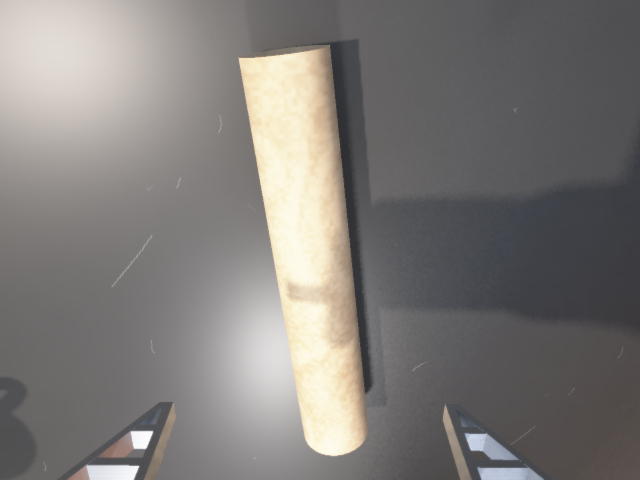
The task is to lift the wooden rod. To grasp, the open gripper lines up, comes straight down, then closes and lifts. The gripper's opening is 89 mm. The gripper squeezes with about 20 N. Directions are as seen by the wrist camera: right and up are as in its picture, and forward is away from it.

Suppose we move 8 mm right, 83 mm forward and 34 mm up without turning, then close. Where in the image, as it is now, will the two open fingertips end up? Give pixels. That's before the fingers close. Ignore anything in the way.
[239, 283] and [418, 285]

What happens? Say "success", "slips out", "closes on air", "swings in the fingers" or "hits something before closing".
success

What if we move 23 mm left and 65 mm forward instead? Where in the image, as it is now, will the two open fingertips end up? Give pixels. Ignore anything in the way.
[166, 361] and [359, 363]

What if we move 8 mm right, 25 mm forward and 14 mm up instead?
[215, 351] and [448, 353]

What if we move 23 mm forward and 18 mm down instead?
[192, 435] and [428, 437]

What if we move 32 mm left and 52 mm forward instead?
[135, 368] and [340, 370]
